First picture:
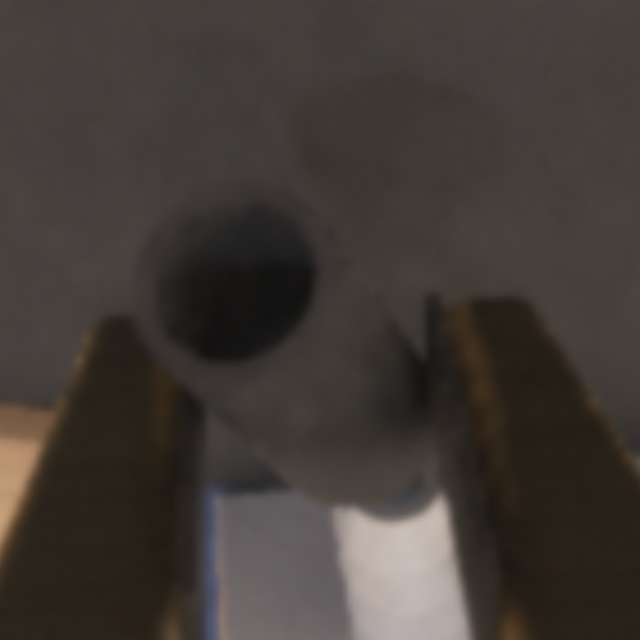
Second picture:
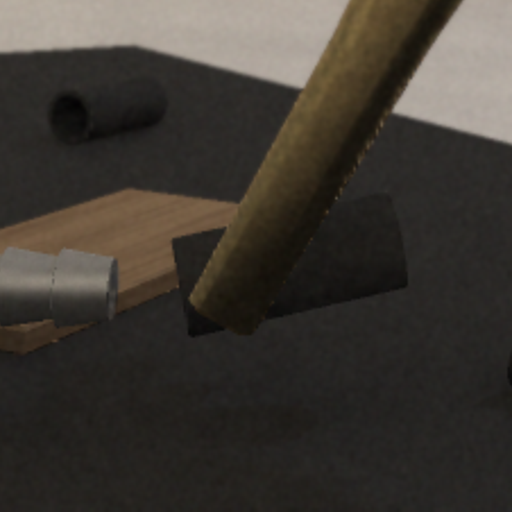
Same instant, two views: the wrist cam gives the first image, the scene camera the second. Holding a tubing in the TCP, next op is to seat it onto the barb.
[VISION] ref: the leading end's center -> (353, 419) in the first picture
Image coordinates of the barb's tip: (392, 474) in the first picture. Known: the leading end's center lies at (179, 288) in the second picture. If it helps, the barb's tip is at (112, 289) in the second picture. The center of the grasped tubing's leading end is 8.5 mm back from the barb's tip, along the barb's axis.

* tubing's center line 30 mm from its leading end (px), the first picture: (234, 281)
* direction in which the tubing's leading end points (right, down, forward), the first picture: [0.30, 0.46, 0.84]
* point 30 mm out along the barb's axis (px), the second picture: (337, 293)
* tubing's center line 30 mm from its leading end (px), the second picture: (395, 239)
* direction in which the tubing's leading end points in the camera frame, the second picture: [-0.95, 0.18, -0.26]
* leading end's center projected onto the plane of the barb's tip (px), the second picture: (116, 286)
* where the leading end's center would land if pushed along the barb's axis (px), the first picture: (362, 473)

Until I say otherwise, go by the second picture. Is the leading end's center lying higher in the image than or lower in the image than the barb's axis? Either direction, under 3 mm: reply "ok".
ok

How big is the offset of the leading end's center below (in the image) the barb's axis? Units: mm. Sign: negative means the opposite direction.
-0.3

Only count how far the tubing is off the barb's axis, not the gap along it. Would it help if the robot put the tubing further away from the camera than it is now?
No

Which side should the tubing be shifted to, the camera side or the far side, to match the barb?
The camera side, 2.3 mm.

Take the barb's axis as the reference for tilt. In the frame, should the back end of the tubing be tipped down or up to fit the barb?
down

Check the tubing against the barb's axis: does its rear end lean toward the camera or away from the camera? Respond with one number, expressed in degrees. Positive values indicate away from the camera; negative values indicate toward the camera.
8
